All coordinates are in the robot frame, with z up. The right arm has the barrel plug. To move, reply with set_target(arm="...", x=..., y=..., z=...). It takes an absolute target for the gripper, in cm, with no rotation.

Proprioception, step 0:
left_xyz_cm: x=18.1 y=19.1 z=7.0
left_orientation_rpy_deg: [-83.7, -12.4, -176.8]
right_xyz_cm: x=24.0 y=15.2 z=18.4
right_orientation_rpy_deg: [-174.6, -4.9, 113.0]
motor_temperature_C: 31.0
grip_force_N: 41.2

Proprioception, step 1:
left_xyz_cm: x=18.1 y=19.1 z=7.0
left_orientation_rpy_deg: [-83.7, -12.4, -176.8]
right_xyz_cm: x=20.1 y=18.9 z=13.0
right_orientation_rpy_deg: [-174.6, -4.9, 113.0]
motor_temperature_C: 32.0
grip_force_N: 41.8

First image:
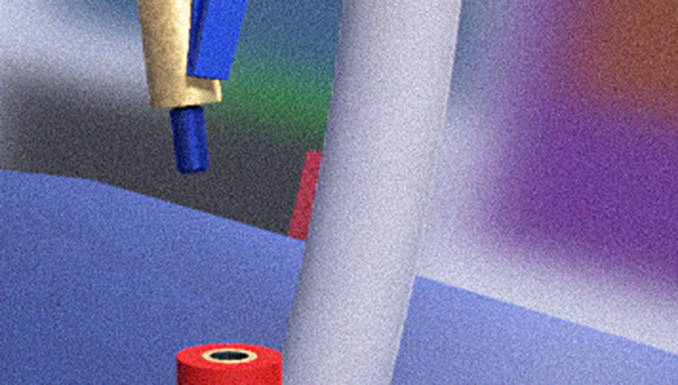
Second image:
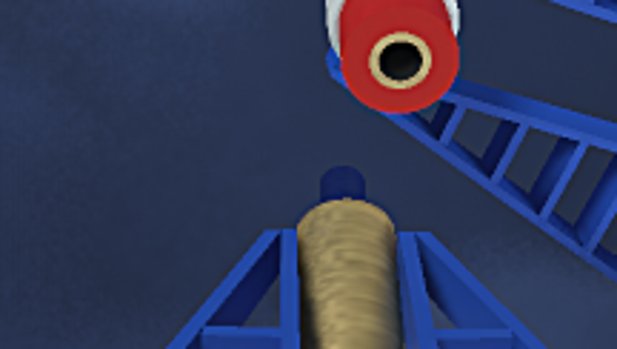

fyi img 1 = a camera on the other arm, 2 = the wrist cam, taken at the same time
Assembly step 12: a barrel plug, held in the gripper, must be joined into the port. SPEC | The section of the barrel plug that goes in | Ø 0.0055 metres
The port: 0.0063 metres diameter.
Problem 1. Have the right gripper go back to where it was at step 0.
set_target(arm="right", x=24.0, y=15.2, z=18.4)
